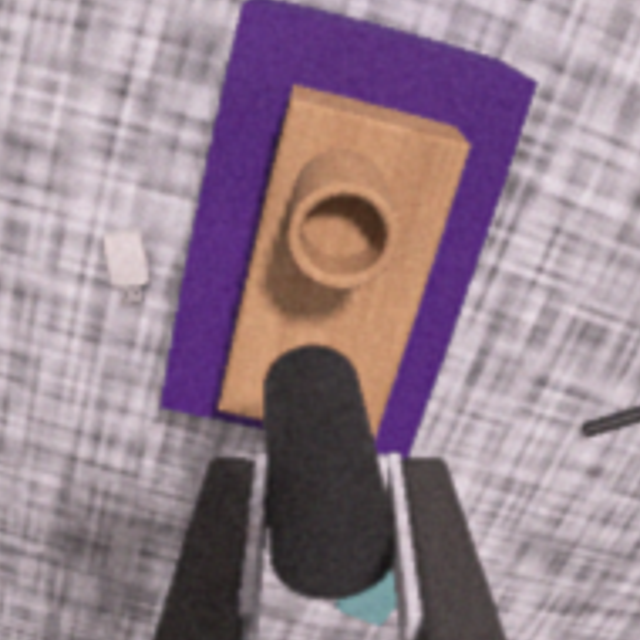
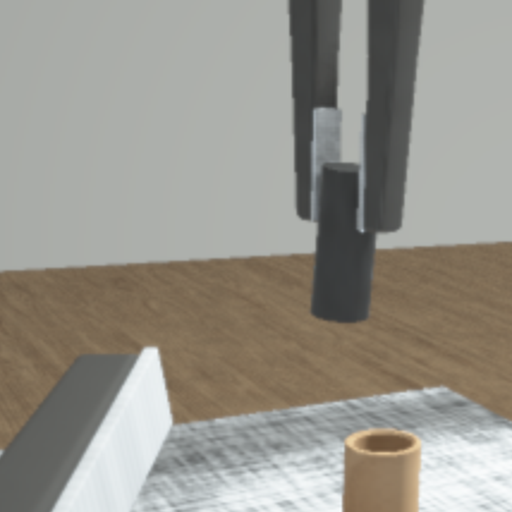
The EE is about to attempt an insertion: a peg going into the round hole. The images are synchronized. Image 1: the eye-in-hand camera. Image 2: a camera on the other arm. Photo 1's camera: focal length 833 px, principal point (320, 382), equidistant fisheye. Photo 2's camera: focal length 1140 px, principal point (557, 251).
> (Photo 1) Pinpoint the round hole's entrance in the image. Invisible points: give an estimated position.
(343, 237)
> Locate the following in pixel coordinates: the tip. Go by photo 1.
(311, 388)
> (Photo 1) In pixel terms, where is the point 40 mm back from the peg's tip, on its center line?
(332, 542)
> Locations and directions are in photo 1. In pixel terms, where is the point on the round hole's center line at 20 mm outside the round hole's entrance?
(346, 274)
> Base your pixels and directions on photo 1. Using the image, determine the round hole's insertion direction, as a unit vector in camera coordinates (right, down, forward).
[0.00, -0.48, 0.87]
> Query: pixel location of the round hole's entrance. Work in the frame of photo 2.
(383, 441)
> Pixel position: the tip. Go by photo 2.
(339, 314)
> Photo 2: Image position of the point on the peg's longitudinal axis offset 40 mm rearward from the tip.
(352, 174)
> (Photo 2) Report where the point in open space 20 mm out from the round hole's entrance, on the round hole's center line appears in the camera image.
(385, 375)
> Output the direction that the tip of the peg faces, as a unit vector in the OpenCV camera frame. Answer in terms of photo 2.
[-0.12, 0.97, 0.21]
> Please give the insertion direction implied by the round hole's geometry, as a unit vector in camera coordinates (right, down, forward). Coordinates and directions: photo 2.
[-0.06, 0.98, 0.17]
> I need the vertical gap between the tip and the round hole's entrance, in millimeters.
39.1 mm
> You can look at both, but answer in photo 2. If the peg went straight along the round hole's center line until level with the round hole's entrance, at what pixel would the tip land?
(336, 446)
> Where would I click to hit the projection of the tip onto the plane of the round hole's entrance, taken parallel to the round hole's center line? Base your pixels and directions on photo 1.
(313, 295)
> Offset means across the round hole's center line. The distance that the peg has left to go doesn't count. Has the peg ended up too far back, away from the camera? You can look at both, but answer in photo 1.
Yes
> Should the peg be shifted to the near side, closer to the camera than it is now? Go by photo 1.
Yes
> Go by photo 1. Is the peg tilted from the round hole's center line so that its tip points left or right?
Left
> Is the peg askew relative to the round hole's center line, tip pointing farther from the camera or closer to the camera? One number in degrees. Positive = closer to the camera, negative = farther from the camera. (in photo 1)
0
